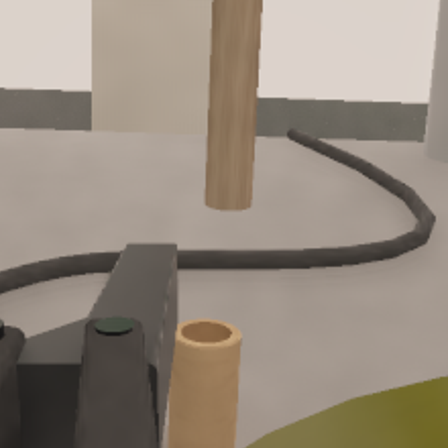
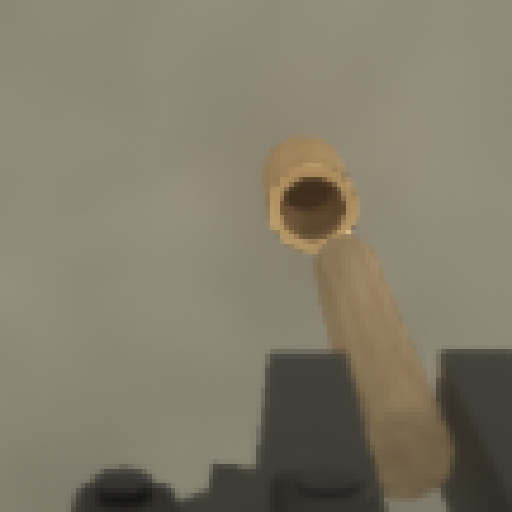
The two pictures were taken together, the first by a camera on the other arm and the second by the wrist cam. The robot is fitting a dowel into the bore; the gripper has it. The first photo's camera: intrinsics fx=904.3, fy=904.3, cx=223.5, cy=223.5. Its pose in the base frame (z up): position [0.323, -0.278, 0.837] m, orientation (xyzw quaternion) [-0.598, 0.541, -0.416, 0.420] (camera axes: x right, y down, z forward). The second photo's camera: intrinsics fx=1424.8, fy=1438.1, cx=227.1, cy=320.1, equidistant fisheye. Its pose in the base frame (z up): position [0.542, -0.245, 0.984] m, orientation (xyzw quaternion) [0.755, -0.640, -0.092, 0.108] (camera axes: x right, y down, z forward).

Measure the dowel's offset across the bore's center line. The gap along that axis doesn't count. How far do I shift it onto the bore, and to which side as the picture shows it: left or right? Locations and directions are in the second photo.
3.1 mm to the left
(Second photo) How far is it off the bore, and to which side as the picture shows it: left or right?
3.1 mm to the right
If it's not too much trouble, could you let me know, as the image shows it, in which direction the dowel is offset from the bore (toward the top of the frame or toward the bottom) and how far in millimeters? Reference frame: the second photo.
Toward the bottom of the frame, 2.4 mm
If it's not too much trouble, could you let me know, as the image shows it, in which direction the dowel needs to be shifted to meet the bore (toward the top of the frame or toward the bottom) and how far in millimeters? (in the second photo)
Toward the top of the frame, 2.4 mm
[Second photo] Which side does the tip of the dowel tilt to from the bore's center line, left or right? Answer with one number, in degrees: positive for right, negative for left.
0
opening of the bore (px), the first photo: (206, 332)
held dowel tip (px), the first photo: (228, 204)
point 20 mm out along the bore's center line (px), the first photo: (209, 242)
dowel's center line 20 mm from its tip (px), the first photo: (232, 104)
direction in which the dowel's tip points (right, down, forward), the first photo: [-0.04, 0.95, 0.30]
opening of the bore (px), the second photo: (312, 208)
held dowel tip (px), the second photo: (345, 267)
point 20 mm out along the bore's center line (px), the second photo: (320, 236)
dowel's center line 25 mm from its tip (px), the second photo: (361, 315)
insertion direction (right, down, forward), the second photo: [0.00, -0.28, 0.96]
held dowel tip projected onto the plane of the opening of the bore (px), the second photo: (331, 223)
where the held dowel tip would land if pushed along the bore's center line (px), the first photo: (221, 337)
